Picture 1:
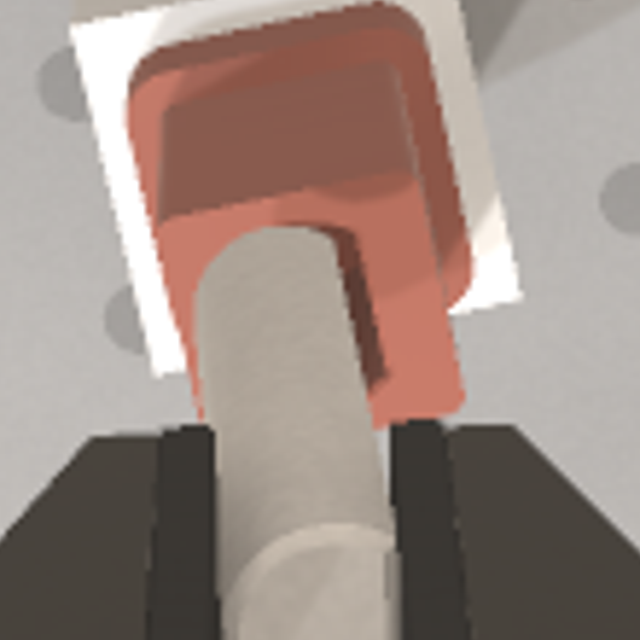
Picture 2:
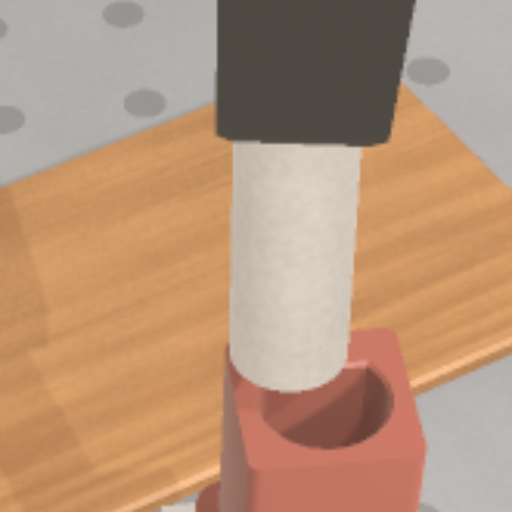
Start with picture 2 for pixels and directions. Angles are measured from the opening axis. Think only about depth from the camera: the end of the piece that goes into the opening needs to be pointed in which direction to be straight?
Away from the camera

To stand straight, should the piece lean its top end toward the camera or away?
toward

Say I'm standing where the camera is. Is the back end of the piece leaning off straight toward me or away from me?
Away

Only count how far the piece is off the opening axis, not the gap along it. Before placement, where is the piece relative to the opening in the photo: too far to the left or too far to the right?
It's too far to the left.

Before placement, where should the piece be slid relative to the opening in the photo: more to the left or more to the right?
It should be slid more to the right.

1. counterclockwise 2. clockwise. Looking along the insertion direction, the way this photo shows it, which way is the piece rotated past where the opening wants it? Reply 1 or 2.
2

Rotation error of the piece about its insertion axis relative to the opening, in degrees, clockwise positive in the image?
+11

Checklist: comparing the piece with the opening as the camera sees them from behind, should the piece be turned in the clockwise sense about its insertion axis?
No

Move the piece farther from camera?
Yes

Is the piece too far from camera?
No

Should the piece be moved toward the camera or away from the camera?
away from the camera
